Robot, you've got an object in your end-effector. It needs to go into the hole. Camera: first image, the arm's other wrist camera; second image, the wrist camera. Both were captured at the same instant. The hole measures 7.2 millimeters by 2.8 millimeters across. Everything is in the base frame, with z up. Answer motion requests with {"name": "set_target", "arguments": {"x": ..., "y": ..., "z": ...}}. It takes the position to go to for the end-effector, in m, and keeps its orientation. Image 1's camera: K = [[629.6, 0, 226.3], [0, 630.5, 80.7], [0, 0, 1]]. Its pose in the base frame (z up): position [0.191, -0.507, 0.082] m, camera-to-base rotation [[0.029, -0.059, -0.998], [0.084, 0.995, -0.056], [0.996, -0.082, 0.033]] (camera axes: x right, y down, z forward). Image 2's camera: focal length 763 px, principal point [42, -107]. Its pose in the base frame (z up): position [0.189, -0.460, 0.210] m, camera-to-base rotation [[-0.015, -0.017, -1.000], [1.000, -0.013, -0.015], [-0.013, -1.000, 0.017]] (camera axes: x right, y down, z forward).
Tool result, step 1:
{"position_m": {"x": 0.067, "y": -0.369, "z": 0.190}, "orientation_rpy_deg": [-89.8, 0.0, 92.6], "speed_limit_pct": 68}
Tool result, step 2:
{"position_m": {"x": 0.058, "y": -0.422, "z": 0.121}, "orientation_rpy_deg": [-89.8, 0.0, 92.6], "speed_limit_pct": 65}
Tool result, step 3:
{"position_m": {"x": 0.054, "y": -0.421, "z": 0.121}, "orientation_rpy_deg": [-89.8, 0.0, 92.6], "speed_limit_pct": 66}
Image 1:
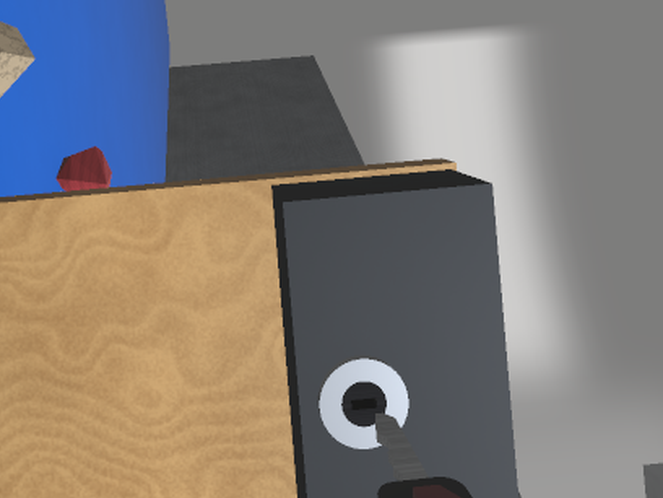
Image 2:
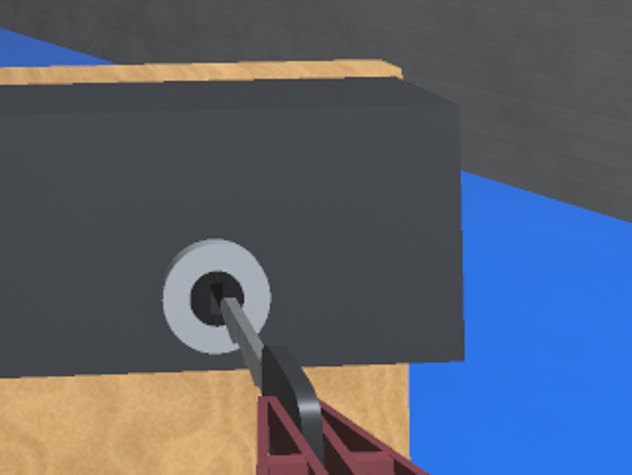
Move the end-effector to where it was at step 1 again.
{"name": "set_target", "arguments": {"x": 0.067, "y": -0.369, "z": 0.190}}

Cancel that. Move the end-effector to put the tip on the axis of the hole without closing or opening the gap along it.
{"name": "set_target", "arguments": {"x": 0.054, "y": -0.421, "z": 0.119}}
